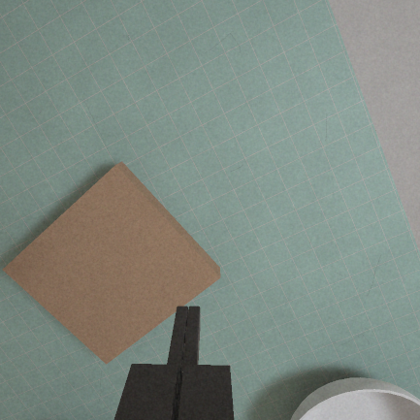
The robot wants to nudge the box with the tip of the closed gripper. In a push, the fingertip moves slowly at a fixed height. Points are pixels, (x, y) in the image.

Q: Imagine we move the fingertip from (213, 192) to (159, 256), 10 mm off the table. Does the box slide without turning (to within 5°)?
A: No.
